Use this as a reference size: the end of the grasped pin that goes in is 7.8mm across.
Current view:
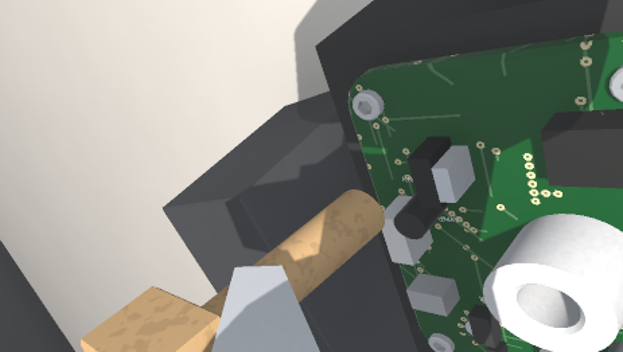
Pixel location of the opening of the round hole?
[545, 309]
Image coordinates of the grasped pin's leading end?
[361, 212]
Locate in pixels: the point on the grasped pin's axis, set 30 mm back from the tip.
[219, 330]
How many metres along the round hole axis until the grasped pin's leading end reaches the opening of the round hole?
0.0106 m
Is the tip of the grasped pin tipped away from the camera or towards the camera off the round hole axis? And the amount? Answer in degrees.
Away, 1.3°
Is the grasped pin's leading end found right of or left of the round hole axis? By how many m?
Left, 0.0287 m
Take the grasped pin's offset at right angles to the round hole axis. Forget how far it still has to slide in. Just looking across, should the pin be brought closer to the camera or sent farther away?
farther away
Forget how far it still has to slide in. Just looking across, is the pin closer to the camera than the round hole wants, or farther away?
closer
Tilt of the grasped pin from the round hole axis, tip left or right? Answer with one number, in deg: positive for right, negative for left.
5.4
